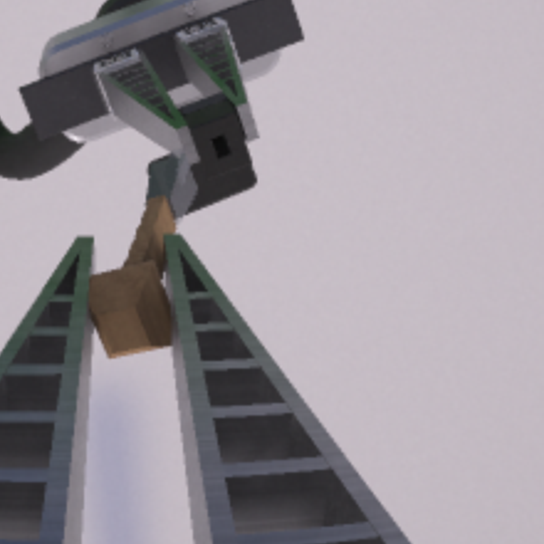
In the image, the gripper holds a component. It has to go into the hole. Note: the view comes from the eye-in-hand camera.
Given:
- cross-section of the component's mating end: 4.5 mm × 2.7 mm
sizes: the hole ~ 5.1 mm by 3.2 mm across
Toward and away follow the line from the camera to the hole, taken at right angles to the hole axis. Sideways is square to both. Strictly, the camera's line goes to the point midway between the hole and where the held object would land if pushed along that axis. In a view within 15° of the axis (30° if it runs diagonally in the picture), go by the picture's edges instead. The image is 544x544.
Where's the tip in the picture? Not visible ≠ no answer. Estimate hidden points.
(180, 157)
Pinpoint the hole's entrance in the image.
(221, 146)
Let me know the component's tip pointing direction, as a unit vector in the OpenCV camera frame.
[0.16, -0.31, 0.94]
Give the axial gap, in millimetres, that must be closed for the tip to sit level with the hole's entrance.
3.6 mm
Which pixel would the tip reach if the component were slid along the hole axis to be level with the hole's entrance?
(179, 153)
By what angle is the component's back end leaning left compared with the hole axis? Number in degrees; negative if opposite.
11
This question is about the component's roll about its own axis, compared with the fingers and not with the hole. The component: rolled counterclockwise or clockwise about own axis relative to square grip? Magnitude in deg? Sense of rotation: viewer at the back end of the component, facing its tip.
Can't tell exactly from this view: probably between 8 deg clockwise and 24 deg counterclockwise. A closer look or another angle would help.
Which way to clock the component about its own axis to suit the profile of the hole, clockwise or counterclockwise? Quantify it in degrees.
Hard to tell from this view: somewhere between 9 deg clockwise and 23 deg counterclockwise. A closer look or another angle would help.
